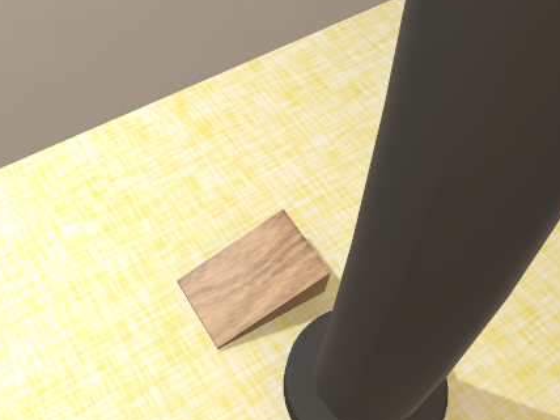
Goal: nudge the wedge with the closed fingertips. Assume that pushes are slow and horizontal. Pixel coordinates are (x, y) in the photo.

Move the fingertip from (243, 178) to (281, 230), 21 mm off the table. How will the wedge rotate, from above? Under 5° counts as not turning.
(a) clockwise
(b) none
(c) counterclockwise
a
